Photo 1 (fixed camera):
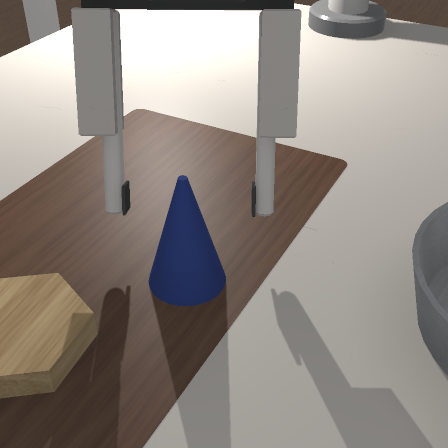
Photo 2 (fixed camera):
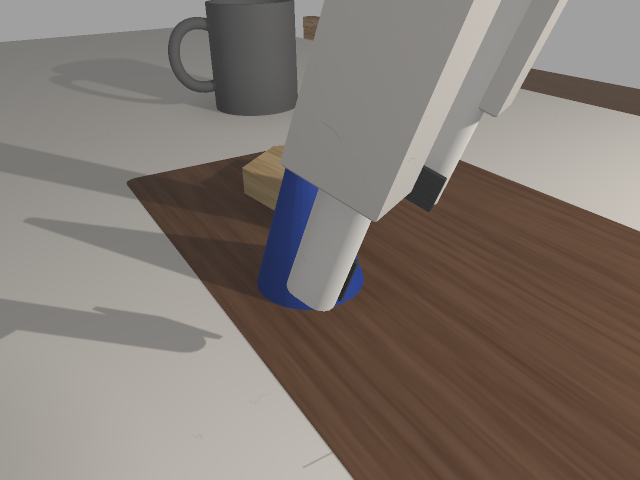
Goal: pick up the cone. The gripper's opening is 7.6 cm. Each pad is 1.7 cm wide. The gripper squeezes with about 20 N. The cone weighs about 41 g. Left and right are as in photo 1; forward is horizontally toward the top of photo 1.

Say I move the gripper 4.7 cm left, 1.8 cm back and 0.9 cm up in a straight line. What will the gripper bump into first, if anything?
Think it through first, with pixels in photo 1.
Path of the gripper's tip: (189, 212) to (106, 218)
Height above the table: 2.8 cm to 3.7 cm
After 3.4 cm, a finger hits the cone at (199, 220).
Answer: The cone
